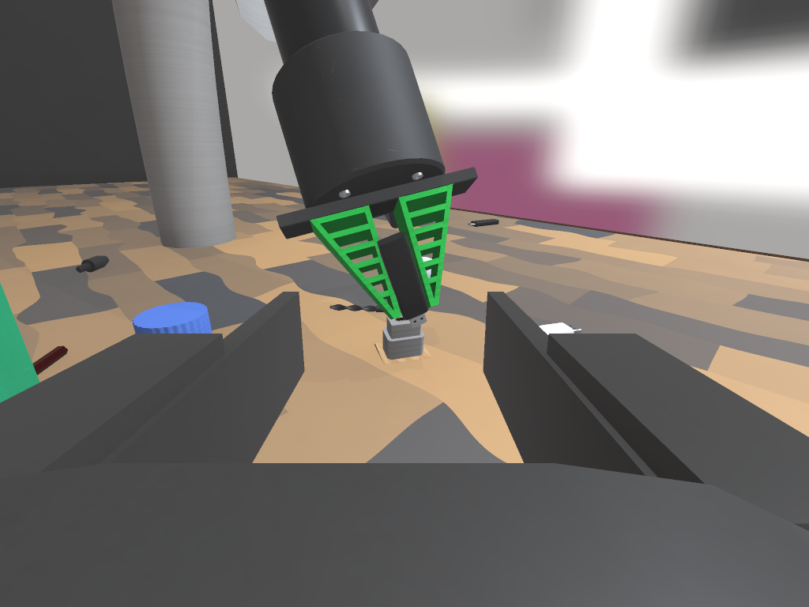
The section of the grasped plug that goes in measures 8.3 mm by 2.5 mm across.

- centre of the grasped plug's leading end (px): [419, 323]
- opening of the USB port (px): [404, 318]
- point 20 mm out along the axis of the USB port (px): [405, 283]
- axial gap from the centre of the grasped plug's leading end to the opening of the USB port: 1 mm
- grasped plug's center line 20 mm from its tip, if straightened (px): [421, 287]
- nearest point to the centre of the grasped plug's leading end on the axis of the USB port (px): [404, 316]
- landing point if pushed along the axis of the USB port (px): [419, 326]

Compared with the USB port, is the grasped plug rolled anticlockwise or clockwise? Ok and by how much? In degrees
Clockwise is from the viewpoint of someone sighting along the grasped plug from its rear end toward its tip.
Hard to tell from this view: probably between 23° clockwise and 6° anticlockwise. I'd look again from closer, or from another side.

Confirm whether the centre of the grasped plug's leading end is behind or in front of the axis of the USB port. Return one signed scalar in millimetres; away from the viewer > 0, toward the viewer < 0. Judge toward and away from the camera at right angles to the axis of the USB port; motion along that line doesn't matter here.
-7

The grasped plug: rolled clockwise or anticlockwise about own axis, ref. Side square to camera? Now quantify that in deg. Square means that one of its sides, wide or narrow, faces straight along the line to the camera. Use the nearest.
Hard to tell from this view: somewhere between 2° anticlockwise and 30° anticlockwise. I'd look again from closer, or from another side.

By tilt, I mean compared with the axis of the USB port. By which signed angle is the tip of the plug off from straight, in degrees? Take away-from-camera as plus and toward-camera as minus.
+7°

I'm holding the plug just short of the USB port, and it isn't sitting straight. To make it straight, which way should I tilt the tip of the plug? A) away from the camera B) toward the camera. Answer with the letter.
B

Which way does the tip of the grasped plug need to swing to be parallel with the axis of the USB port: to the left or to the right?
left

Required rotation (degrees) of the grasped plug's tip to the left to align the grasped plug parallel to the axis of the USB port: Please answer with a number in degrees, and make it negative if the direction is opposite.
18
